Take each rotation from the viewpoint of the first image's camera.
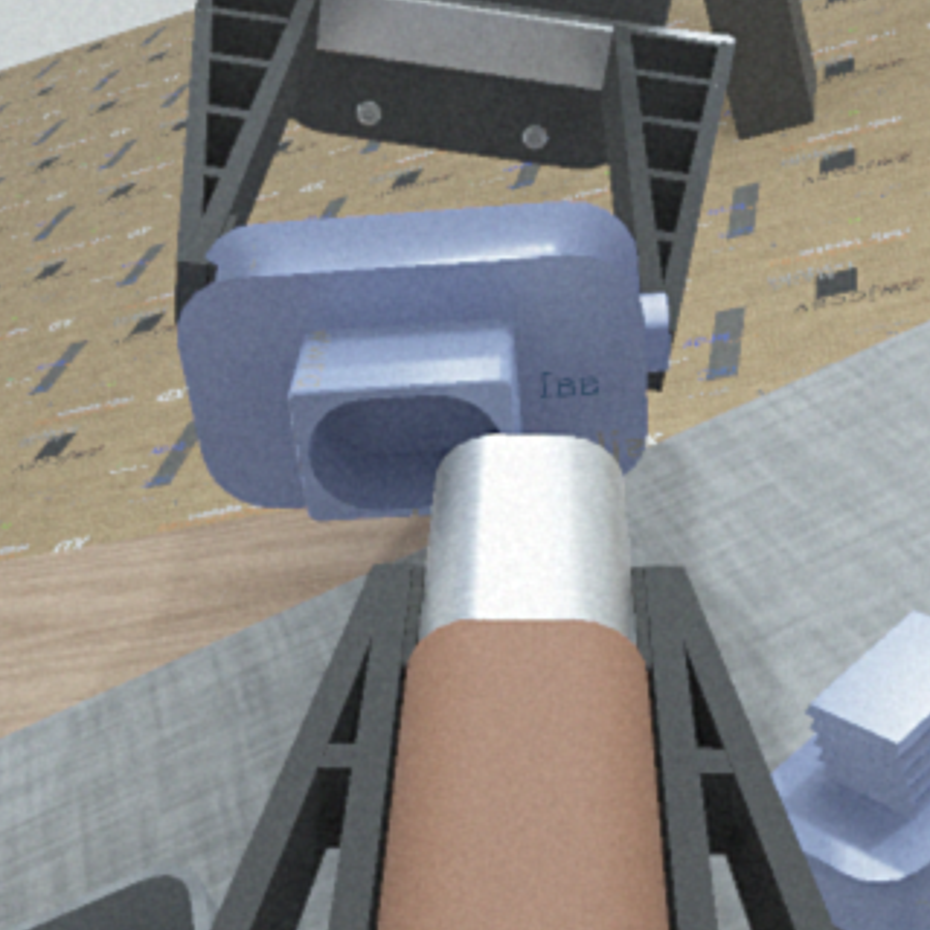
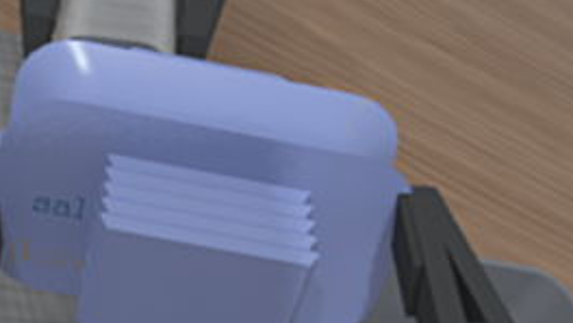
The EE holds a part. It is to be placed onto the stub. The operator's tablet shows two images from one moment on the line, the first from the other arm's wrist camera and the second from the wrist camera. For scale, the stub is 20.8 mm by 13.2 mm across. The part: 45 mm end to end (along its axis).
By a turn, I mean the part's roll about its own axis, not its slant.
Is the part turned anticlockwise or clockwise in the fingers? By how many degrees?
13° anticlockwise
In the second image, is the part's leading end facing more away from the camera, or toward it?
away
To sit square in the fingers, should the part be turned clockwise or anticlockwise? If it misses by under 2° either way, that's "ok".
clockwise
